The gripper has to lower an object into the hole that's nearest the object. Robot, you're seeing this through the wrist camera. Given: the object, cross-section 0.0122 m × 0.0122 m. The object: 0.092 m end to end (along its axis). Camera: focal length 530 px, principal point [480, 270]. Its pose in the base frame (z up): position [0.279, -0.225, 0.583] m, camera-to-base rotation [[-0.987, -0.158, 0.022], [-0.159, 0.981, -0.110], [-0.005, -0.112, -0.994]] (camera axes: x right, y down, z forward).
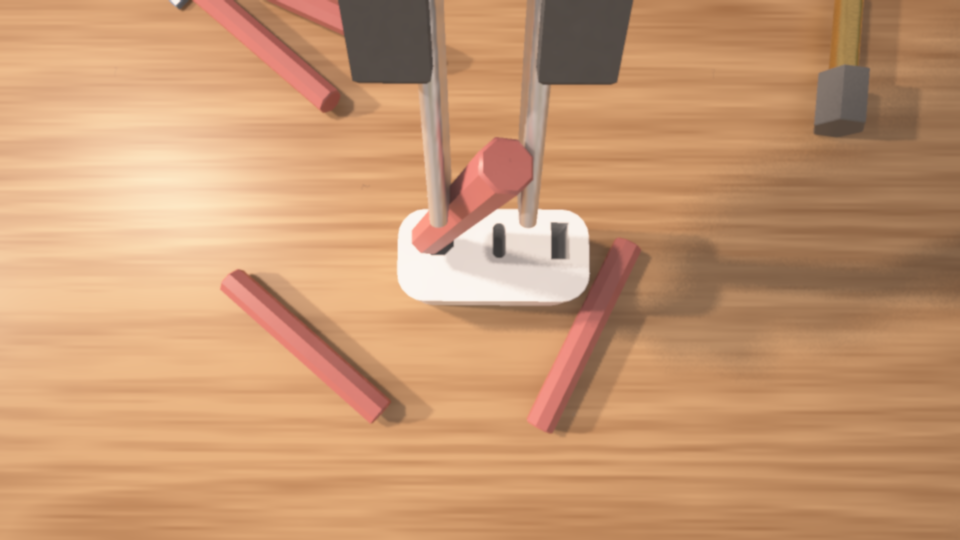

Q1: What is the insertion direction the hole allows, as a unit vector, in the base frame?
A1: [0.00, 0.00, -1.00]
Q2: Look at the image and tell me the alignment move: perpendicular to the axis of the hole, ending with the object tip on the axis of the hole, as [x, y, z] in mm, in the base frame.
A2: [-2.7, -1.8, 0.0]
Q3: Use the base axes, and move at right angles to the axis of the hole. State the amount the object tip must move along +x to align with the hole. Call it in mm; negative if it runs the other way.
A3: -2.7
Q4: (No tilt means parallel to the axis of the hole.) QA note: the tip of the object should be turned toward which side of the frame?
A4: Right
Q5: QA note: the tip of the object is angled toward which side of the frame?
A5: Left
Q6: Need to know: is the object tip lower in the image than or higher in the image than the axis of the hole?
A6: lower
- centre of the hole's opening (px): [438, 240]
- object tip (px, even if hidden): [427, 238]
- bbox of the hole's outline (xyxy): [422, 224, 453, 255]
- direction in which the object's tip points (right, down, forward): [-0.28, 0.11, 0.95]
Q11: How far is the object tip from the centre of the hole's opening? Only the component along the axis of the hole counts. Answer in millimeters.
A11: Can't tell exactly from nearly end-on: about 1 to 23 mm. A look from the side would settle it.
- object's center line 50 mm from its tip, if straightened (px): [409, 207]
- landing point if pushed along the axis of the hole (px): [430, 243]
